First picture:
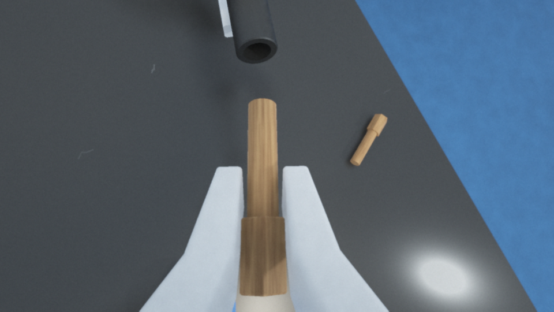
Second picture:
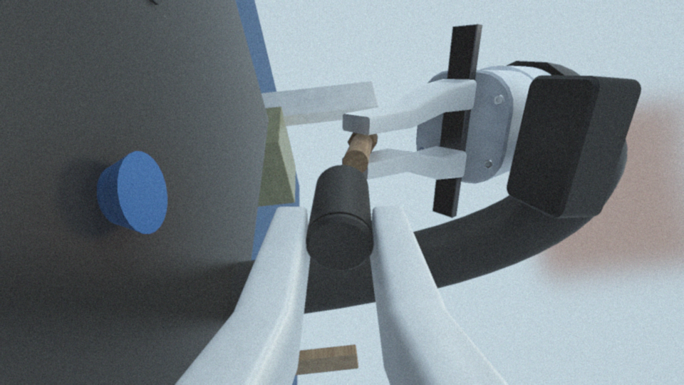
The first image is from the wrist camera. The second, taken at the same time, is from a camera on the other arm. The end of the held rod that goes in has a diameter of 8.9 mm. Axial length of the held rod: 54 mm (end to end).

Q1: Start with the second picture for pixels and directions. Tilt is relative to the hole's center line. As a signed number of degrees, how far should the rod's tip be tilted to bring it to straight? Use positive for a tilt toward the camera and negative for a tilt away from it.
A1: -10.1°
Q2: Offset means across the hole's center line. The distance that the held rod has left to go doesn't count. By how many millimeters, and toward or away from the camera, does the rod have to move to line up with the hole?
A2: 2.3 mm toward the camera.
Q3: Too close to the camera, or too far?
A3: Too far.
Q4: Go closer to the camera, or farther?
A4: Closer.
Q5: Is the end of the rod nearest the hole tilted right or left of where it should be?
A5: left
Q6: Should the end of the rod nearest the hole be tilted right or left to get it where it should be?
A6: right
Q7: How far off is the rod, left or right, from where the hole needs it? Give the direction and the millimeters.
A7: 4.0 mm right
